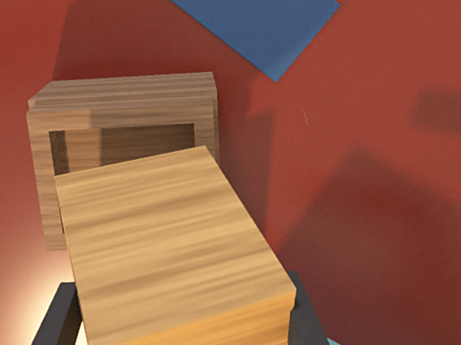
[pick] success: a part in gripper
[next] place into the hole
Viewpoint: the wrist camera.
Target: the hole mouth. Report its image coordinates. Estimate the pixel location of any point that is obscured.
(126, 180)
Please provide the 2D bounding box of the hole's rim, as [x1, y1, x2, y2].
[48, 123, 199, 233]
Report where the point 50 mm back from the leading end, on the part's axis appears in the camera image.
(182, 325)
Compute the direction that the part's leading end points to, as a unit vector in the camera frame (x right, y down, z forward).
[-0.32, -0.53, 0.79]
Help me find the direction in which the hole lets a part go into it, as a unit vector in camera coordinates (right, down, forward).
[0.00, -0.29, 0.96]
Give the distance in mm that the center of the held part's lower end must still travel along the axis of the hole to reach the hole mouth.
12.8 mm
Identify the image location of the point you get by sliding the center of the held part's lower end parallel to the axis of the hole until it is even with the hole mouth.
(138, 189)
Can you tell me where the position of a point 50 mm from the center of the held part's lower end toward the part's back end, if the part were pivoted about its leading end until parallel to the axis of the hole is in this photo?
(117, 290)
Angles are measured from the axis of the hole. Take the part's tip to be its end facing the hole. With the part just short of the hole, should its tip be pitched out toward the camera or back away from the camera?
Back away from the camera
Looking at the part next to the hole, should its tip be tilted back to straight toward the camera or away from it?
Its tip should be tilted back away from the camera.
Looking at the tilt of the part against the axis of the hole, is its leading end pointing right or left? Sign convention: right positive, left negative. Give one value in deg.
-22
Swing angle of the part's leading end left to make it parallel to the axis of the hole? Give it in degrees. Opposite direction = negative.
-22
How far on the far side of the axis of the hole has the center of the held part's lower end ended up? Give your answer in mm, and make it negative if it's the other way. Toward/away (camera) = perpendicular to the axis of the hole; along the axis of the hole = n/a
2.3
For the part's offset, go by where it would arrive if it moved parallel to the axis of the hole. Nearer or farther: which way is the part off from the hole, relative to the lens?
Farther
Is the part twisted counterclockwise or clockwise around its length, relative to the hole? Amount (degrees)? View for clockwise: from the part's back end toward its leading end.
0°
